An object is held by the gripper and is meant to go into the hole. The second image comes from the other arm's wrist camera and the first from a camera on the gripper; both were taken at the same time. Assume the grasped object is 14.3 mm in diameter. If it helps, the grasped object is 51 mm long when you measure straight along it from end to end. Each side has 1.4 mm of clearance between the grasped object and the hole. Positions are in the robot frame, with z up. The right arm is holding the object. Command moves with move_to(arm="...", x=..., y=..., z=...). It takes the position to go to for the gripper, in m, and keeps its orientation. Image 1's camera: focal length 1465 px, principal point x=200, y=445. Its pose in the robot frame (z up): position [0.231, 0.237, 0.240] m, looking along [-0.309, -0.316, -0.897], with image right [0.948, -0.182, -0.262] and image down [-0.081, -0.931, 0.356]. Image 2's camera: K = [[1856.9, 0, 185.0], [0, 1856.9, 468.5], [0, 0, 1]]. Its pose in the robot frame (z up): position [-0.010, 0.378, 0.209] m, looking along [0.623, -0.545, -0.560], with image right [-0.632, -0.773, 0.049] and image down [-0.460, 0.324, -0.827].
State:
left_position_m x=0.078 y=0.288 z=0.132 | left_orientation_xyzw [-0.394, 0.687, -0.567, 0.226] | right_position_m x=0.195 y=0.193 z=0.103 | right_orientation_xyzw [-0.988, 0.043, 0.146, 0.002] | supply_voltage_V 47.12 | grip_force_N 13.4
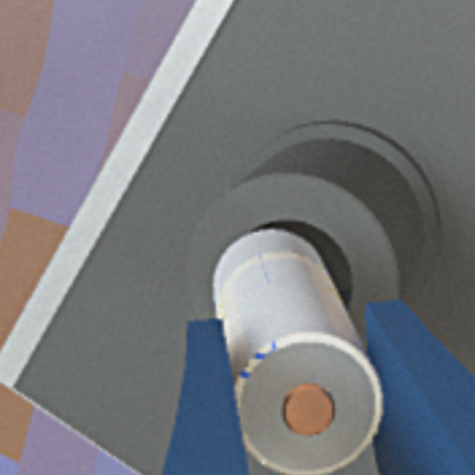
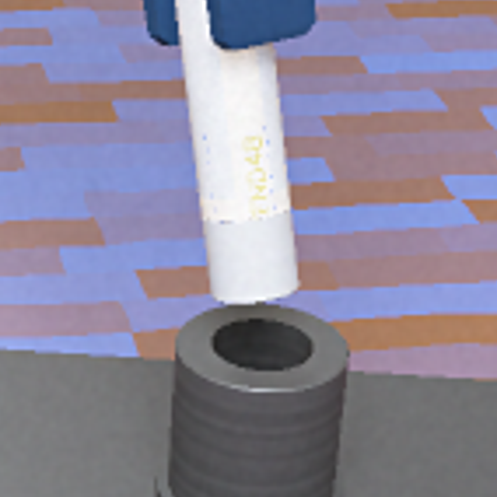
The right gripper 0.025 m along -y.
move_to(arm="right", x=0.195, y=0.168, z=0.103)

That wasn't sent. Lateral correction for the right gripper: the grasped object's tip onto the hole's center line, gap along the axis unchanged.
move_to(arm="right", x=0.195, y=0.191, z=0.103)
